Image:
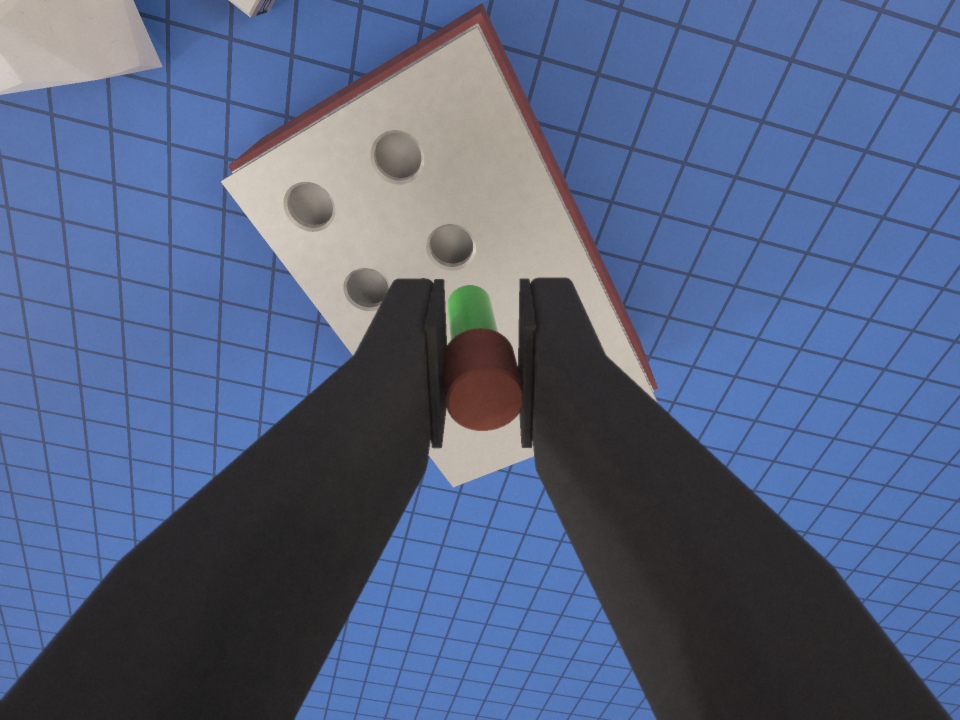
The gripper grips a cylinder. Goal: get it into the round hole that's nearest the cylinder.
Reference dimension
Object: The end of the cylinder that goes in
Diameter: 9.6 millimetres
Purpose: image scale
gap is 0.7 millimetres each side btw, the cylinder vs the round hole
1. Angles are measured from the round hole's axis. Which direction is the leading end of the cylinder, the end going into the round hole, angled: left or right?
left
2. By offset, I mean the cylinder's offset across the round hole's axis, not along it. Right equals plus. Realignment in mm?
-5.4 mm
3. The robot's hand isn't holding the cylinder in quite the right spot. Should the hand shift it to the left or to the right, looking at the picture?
It should shift it to the left.
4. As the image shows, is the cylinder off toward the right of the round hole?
Yes
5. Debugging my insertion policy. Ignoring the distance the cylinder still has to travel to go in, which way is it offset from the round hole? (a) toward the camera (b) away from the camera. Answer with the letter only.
b
